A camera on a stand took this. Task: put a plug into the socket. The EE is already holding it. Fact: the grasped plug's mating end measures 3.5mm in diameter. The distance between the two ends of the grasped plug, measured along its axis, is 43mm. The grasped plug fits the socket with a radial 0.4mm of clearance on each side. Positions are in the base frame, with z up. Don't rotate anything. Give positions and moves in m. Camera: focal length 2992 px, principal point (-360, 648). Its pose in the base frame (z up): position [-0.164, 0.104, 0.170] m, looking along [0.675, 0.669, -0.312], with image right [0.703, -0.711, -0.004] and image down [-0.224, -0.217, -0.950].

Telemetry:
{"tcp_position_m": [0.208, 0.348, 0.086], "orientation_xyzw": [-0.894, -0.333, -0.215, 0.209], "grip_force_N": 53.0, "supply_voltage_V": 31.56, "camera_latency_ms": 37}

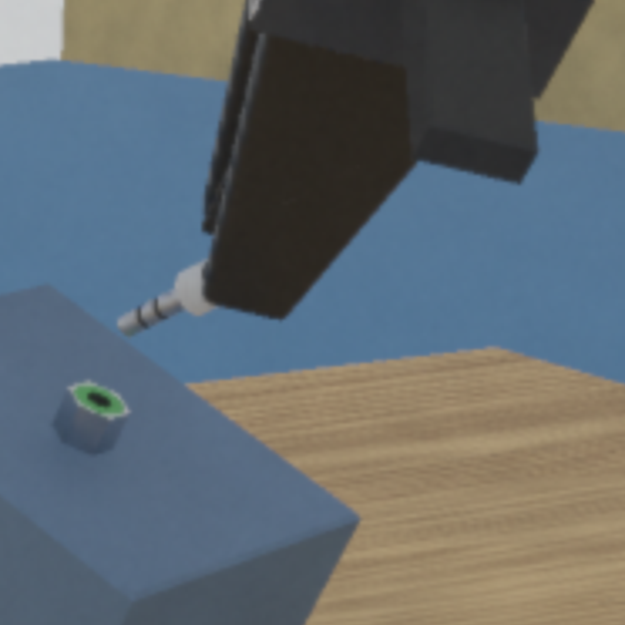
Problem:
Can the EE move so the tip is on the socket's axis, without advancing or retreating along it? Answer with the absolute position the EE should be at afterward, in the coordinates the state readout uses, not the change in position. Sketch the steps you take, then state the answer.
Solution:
Now at [0.208, 0.348, 0.086]
Move by [-0.002, -0.002, -0.001]
x: 0.208 - 0.002 = 0.206
y: 0.348 - 0.002 = 0.346
z: 0.086 - 0.001 = 0.085
=> [0.206, 0.346, 0.085]
